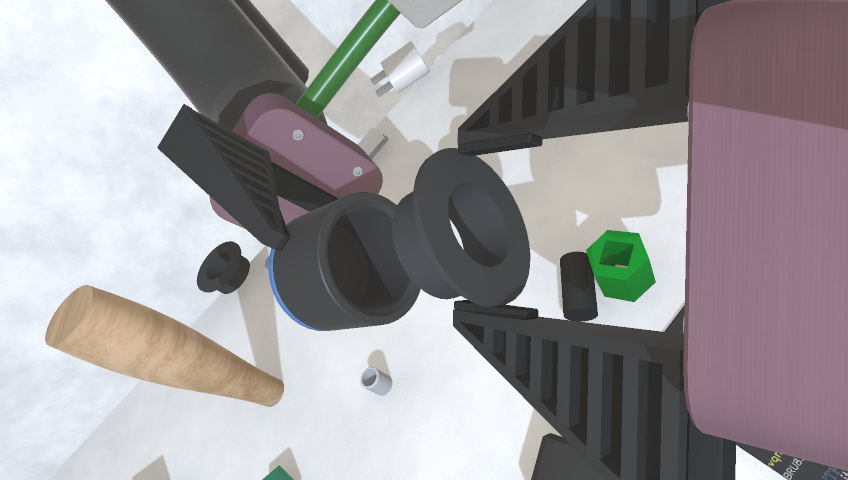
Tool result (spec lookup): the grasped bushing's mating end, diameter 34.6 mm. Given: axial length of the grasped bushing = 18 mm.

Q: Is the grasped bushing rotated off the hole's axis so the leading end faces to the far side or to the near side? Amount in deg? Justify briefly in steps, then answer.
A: If it were straight, the grasped bushing would be seen about 47° from end-on
It's seen about 50° from end-on
Its tail end leans 50 - 47 = 3° to the far side, so its leading end points to the near side
So: 3 degrees to the near side
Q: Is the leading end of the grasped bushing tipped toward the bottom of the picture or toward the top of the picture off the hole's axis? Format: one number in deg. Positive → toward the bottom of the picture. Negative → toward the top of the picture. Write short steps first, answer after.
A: Leading end at (435, 243)
10 mm back along its center line: (459, 233)
If it were straight, that would be at (460, 237)
The difference has a component of 4.5 px toward the top of the picture
At about 3.43 px/mm, that's 4.5 / 3.43 = 1.3 mm
Its tail end leans asin(1.3 / 10) = 7° that way, so its leading end points toward the bottom of the picture
So: 7
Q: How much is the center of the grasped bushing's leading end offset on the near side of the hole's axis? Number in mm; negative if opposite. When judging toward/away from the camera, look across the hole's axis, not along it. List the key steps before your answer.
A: Leading end at (435, 243), hole at (376, 256)
Gap along the axis ≈ 24.5 mm
Pushed straight in, it lands at (384, 257)
Its miss has a component of 7.9 px to the far side
Scale that way ≈ 2.25 px/mm
Offset = 7.9 / 2.25 = 3.5 mm
So: -3.5
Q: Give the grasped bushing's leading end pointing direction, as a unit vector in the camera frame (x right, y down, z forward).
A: [-0.68, 0.32, 0.66]
